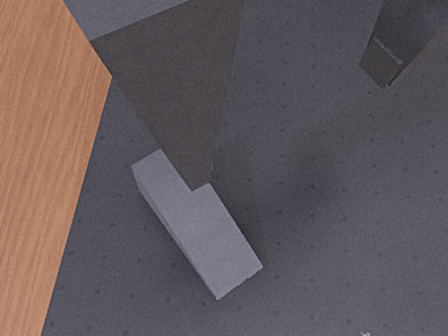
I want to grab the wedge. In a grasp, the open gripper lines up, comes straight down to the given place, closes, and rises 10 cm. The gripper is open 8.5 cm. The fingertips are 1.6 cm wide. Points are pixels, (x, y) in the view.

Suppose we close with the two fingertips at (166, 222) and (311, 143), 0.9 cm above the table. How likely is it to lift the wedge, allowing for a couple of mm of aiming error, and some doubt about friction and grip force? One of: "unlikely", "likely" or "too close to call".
too close to call
